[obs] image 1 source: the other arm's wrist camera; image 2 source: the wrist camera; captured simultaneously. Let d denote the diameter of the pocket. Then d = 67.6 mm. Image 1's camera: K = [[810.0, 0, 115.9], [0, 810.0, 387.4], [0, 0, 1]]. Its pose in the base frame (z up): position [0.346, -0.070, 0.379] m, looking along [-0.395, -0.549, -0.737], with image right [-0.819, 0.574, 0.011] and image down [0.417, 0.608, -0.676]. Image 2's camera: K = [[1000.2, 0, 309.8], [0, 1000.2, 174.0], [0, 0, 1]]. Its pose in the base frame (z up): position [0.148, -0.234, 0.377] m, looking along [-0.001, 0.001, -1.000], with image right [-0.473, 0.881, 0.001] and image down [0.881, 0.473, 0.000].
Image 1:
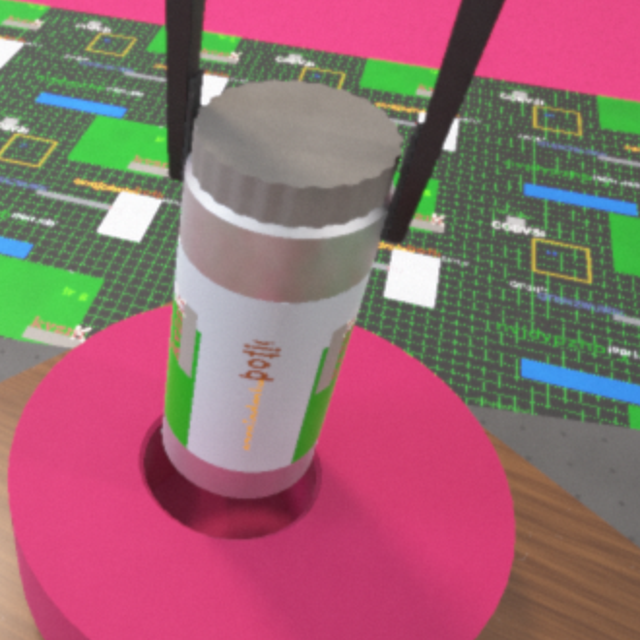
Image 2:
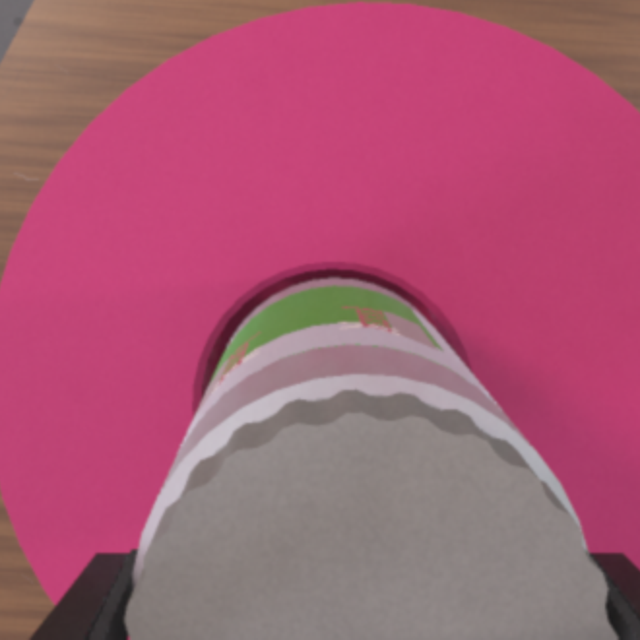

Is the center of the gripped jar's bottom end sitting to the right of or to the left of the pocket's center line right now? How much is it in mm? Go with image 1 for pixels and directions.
1.0 mm right
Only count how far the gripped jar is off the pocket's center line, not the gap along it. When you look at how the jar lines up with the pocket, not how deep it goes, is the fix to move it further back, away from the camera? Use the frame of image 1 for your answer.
No
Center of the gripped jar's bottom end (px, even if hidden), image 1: (236, 439)
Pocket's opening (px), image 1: (229, 462)
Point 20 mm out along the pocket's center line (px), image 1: (235, 430)
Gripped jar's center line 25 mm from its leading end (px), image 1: (245, 396)
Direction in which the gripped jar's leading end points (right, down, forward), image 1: [-0.01, 0.68, 0.74]
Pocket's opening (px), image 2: (334, 403)
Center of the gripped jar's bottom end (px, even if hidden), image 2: (335, 397)
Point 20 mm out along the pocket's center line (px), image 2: (336, 423)
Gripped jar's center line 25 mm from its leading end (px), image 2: (339, 422)
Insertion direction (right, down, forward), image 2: [0.00, 0.00, 1.00]
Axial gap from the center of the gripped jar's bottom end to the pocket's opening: 10.3 mm
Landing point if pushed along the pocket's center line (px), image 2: (334, 387)
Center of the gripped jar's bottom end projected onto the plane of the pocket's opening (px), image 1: (233, 455)
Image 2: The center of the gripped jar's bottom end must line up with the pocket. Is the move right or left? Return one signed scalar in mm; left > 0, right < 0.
0.1
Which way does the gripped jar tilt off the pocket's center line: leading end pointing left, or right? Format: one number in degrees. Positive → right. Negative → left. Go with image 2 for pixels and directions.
-0.1
